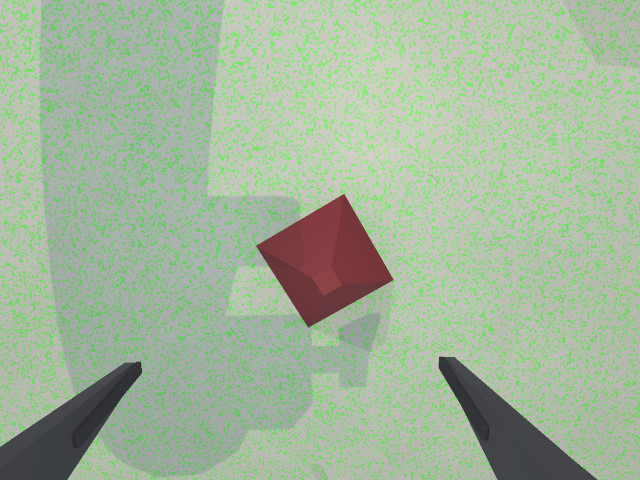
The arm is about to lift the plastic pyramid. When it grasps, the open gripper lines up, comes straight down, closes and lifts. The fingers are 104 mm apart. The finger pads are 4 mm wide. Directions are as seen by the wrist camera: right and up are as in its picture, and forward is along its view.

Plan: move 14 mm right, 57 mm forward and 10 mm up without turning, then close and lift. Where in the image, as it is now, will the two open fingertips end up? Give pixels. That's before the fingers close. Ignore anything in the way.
(223, 309) and (430, 305)

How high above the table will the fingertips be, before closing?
20 mm

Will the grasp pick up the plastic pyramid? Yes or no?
No
